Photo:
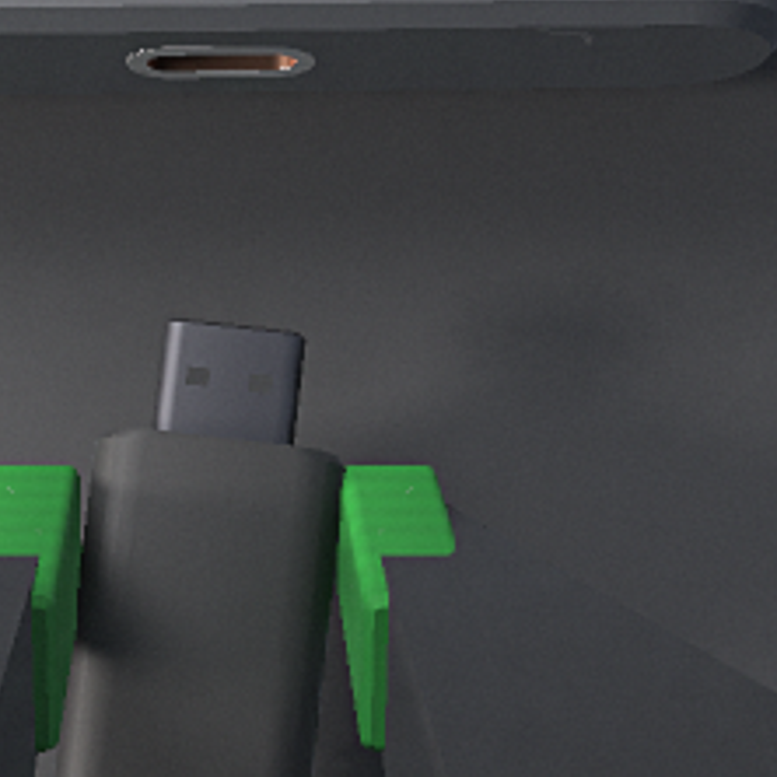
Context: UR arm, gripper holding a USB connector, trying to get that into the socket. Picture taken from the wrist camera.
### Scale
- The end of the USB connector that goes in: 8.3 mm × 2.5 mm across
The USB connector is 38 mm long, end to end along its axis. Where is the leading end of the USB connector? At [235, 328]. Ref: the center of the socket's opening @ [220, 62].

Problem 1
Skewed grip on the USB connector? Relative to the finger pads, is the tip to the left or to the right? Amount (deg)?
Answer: right, 7 degrees
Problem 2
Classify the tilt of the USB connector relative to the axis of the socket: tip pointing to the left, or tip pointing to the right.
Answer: right
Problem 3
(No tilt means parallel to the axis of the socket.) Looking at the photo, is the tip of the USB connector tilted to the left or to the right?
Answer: To the right.
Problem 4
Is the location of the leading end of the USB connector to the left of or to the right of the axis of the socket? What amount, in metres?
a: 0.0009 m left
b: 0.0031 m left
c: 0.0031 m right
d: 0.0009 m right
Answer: d
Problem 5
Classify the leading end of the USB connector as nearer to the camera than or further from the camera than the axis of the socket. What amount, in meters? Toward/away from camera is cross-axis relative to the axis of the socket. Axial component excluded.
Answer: nearer, 0.0001 m
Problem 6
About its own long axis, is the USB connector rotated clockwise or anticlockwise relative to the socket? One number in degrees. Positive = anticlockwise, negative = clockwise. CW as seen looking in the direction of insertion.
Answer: -3
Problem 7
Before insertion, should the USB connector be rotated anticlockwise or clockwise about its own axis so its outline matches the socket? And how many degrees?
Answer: anticlockwise, 3 degrees
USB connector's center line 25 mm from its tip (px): [185, 755]
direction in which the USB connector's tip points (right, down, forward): [0.12, -0.99, 0.12]
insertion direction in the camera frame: [0.00, -0.99, 0.12]
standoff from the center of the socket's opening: 0.0161 m
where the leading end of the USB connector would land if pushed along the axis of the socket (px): [236, 61]
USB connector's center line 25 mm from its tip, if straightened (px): [235, 758]
